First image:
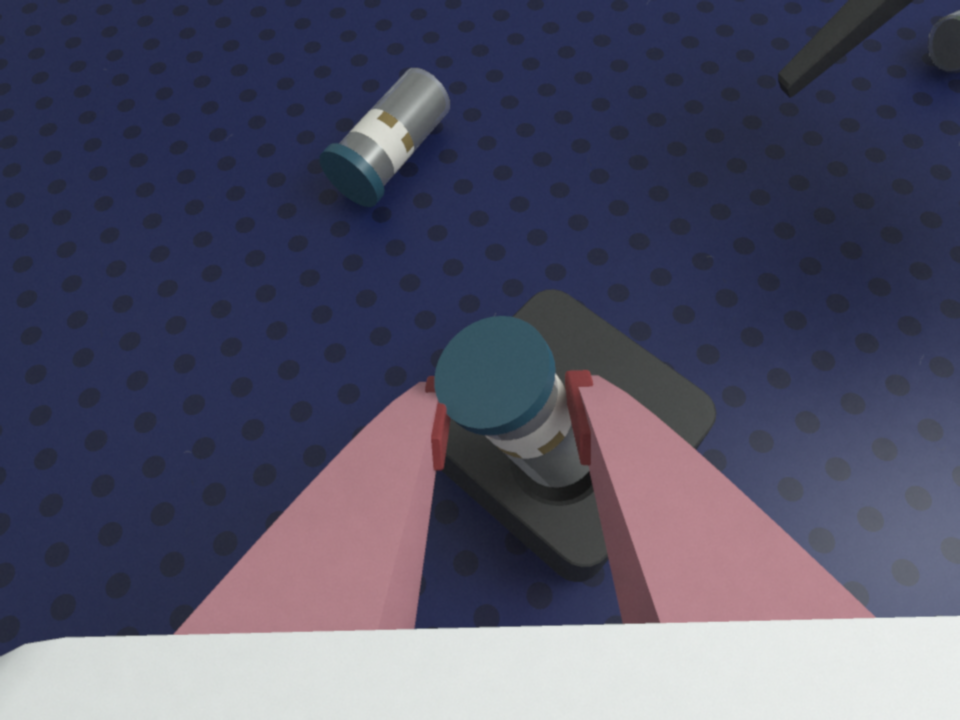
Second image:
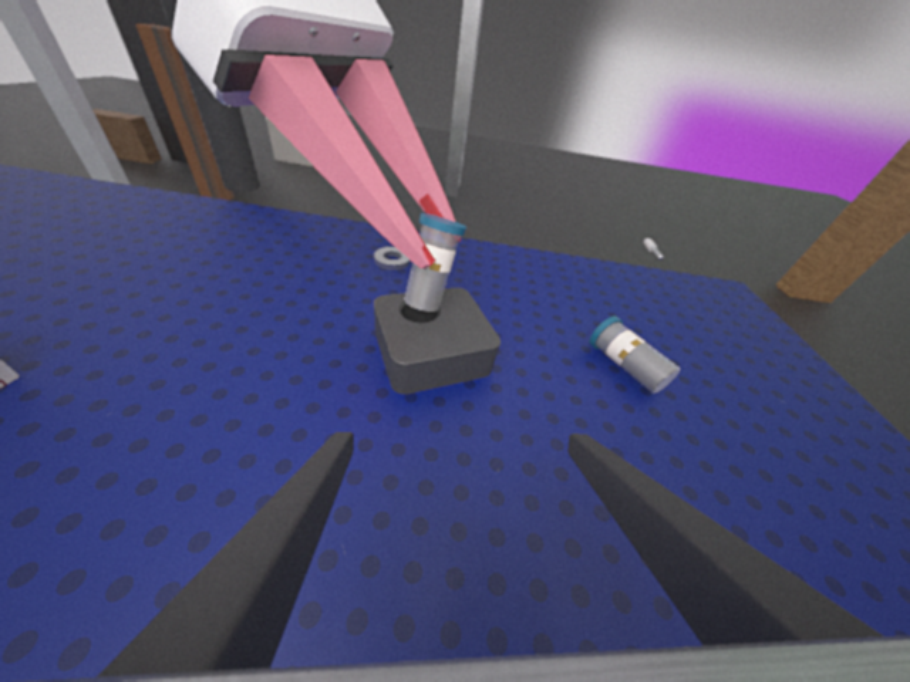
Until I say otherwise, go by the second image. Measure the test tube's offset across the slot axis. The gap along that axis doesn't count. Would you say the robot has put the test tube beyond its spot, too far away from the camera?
No
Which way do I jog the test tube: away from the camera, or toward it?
away
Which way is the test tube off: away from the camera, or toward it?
toward
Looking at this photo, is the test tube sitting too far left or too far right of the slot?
It's sitting too far right.
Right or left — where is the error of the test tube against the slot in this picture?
Right
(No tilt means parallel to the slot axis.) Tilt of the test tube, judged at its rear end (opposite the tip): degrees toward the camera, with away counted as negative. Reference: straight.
-16.2°
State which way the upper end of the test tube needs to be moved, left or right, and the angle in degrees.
Left, 10.2 degrees
